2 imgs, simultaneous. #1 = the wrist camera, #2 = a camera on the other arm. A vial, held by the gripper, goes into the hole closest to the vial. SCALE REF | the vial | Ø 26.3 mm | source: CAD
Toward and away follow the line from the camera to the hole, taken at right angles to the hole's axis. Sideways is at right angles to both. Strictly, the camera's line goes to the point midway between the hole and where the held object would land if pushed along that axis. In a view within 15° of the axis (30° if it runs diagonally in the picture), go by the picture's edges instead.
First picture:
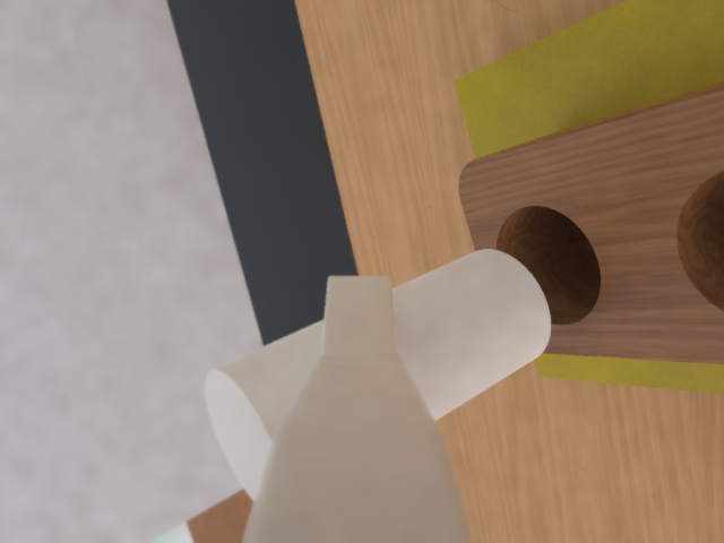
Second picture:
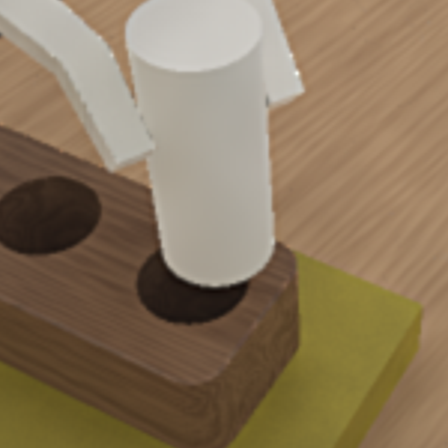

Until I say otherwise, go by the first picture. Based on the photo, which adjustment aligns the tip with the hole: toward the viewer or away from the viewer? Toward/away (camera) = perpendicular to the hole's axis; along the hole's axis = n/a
toward
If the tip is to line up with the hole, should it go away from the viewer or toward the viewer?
toward
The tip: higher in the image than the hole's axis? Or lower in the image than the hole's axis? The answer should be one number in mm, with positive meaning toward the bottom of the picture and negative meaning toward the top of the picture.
3.3
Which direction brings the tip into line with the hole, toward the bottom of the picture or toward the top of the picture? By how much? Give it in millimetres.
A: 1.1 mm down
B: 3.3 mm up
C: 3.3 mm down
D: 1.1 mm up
B
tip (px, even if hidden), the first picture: [503, 305]
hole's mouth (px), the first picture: [544, 266]
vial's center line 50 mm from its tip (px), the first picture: [314, 405]
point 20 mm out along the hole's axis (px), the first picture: [482, 298]
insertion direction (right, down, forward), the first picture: [0.78, -0.32, 0.53]
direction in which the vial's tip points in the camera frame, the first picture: [0.78, -0.32, 0.53]
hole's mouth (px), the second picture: [193, 279]
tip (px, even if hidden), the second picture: [218, 246]
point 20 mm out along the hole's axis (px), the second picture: [185, 224]
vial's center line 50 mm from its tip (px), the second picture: [200, 84]
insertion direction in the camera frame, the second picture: [-0.05, 0.66, 0.75]
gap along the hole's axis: 10.2 mm
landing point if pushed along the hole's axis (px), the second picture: [222, 273]
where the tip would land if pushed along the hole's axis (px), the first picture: [533, 289]
